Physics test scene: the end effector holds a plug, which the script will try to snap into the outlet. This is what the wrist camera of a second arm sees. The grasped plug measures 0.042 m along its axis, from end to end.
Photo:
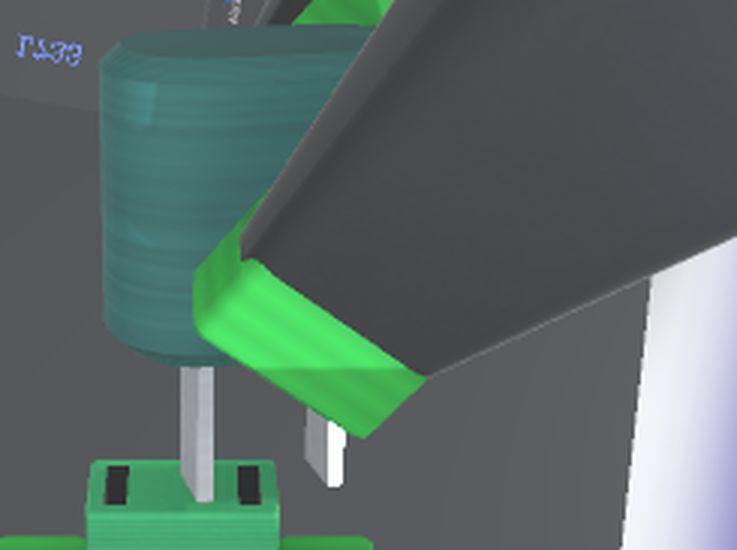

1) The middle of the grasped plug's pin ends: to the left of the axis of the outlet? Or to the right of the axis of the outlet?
right
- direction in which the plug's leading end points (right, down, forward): [0.00, 0.94, 0.33]
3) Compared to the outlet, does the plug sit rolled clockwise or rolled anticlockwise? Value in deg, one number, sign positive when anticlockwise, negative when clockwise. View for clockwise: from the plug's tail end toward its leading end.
15
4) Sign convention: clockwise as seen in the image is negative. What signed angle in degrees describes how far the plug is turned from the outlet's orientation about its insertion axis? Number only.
15
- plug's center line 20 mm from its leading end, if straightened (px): [264, 291]
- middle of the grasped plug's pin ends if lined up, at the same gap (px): [182, 480]
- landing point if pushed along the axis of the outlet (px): [260, 487]
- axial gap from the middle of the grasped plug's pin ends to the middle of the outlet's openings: 1 mm
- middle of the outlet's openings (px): [182, 485]
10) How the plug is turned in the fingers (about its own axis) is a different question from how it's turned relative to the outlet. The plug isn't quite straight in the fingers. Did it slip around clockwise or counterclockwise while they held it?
It slipped around counterclockwise, 15 degrees.
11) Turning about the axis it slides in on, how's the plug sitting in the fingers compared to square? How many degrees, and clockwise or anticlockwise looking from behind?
15 degrees anticlockwise
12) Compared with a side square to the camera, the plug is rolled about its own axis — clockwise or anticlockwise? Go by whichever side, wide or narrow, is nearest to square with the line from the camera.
anticlockwise
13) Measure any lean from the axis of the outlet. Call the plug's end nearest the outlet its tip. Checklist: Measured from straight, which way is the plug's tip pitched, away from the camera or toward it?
The tip is pitched 5° toward the camera.
